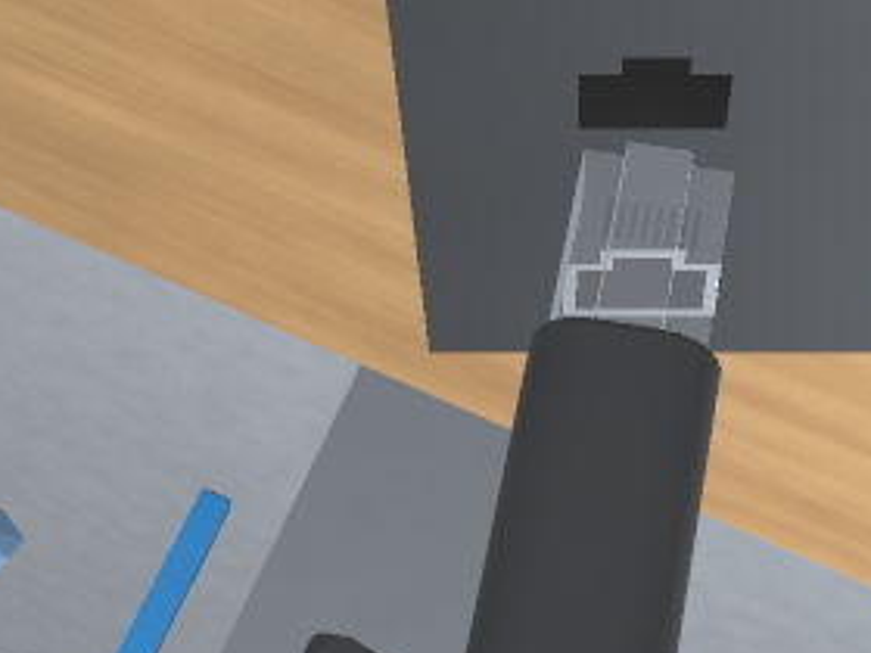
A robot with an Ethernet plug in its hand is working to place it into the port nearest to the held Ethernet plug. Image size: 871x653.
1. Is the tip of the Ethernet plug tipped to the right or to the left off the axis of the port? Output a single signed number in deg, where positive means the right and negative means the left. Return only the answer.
11
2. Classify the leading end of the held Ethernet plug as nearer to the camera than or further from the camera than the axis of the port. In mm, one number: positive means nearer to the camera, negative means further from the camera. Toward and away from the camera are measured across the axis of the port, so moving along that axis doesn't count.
-0.8
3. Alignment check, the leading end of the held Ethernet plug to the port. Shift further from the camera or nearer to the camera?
nearer
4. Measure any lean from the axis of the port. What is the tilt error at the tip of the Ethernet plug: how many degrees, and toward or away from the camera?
5° toward the camera
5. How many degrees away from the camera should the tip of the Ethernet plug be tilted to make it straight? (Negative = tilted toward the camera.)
5°
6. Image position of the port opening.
(654, 102)
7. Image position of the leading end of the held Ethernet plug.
(658, 179)
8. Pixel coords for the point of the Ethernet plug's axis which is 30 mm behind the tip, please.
(591, 547)
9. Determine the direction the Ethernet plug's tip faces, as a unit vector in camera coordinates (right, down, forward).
[0.18, -0.88, 0.44]
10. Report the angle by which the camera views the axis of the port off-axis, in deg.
53°
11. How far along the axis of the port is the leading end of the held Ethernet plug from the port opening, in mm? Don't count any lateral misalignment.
6.9 mm
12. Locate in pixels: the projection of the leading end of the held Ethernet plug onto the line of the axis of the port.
(656, 173)
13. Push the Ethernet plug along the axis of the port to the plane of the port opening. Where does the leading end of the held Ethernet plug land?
(655, 108)
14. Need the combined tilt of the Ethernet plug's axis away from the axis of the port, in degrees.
12°
